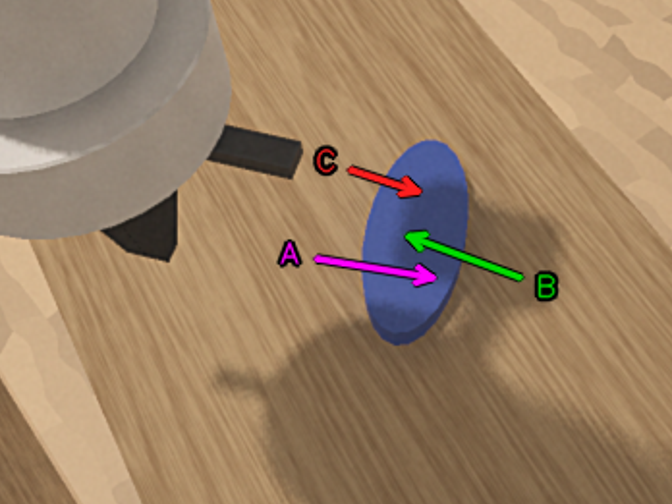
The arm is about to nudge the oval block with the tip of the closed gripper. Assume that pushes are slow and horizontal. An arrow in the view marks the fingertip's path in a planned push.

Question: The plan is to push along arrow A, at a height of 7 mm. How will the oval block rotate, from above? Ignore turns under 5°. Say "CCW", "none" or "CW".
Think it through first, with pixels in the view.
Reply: The push goes from (317, 258) to (432, 277).
In the view, it goes mostly right.
The center of mass is at (416, 237).
The push's line passes below the center of mass.
Pushing right, below the center of mass, turns it counterclockwise.
Answer: CCW
